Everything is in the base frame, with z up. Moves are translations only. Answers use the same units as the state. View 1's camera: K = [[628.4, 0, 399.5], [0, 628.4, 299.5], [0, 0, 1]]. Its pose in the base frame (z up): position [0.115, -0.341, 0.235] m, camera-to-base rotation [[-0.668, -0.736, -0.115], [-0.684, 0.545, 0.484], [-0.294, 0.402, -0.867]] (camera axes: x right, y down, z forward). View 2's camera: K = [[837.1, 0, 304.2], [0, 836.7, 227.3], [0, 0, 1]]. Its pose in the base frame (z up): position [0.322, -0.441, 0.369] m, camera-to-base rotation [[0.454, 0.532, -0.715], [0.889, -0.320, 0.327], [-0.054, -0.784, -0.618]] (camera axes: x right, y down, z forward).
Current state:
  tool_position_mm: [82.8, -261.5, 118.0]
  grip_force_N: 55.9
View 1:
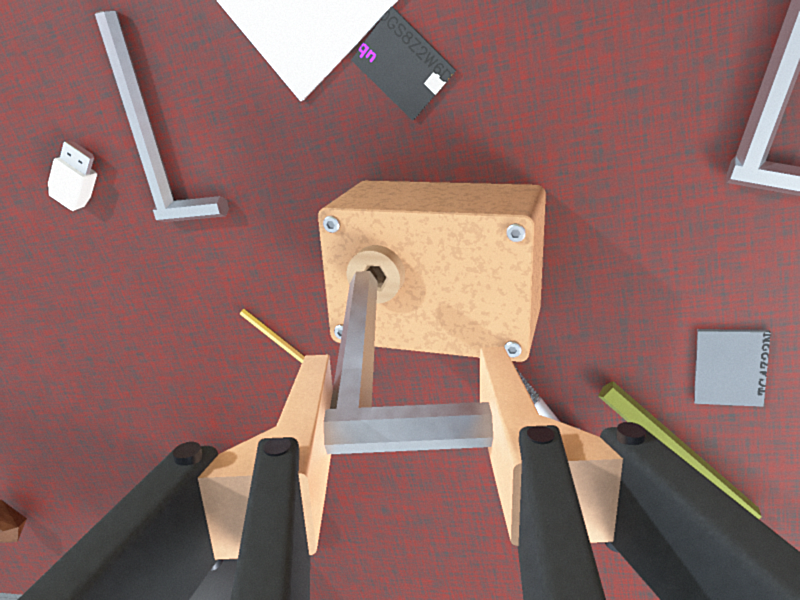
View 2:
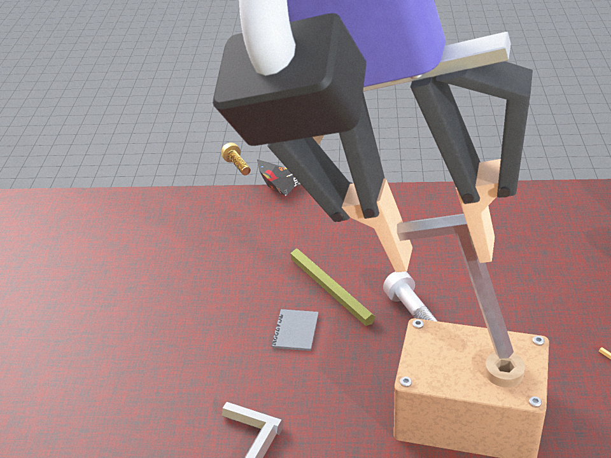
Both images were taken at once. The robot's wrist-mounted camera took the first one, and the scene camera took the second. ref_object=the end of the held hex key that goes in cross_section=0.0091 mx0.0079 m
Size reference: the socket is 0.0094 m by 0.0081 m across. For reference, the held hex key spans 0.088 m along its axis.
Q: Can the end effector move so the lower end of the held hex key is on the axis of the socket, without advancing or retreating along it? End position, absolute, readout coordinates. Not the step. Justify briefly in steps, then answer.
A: Now at [82.8, -261.5, 118.0]
Move by [-1.7, 2.9, 0.0]
x: 82.8 - 1.7 = 81.1
y: -261.5 + 2.9 = -258.6
z: 118.0 + 0.0 = 118.0
=> [81.1, -258.6, 118.0]

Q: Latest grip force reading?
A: 55.9 N
